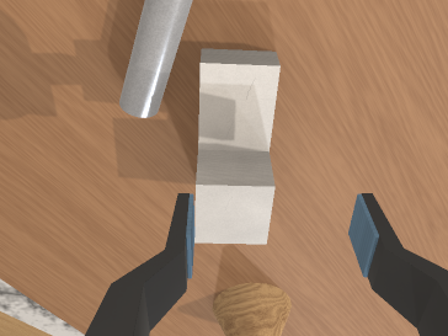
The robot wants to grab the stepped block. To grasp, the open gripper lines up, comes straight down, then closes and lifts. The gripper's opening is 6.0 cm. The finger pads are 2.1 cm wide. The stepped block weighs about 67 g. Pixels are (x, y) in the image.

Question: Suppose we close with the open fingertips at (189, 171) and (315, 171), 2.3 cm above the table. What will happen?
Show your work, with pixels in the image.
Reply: Way in: clear.
The fingers overlap it by 1.6 cm from their tips.
Width at the pads: 3.4 cm
Once gripped, the pads press on it head-on.
Weight: about 67 g
Center of mass: (233, 159), 0.1 cm horizontally from the middle of where it's gripped
The pads can hold that.
Answer: It's held firmly, and lifts cleanly.
